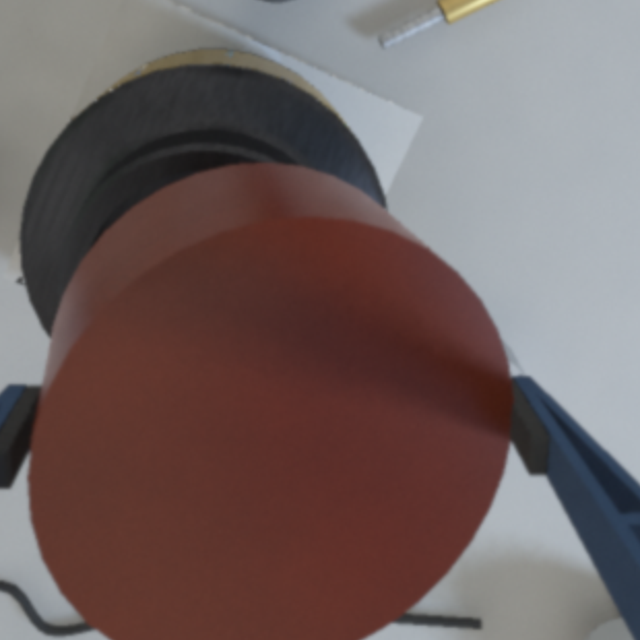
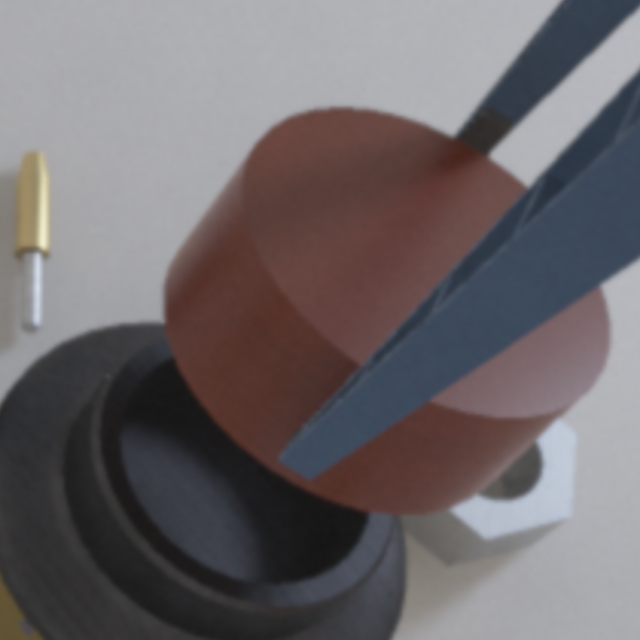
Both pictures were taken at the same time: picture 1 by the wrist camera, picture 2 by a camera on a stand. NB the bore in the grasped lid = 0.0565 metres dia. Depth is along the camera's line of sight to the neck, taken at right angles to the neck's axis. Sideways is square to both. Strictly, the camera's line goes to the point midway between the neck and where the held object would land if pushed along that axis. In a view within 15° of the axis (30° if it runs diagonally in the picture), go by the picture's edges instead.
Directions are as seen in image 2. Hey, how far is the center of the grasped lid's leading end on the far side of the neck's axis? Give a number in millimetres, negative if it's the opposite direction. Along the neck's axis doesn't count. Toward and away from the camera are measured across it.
8
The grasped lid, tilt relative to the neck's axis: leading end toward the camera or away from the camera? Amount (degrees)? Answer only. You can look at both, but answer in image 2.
Toward, 8.7°
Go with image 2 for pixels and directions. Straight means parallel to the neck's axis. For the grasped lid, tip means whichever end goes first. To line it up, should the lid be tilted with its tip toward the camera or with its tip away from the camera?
Tilt it 8.7° with its tip away from the camera.
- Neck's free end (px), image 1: [205, 286]
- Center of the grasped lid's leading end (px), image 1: [253, 350]
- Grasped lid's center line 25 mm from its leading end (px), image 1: [288, 448]
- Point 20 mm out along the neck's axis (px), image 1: [199, 337]
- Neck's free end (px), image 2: [247, 462]
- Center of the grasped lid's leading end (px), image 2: [335, 357]
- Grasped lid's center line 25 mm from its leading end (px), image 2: [422, 259]
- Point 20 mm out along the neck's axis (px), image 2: [301, 406]
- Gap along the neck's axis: 25 mm
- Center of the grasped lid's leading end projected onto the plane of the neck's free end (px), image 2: [266, 428]
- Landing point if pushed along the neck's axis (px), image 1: [250, 285]
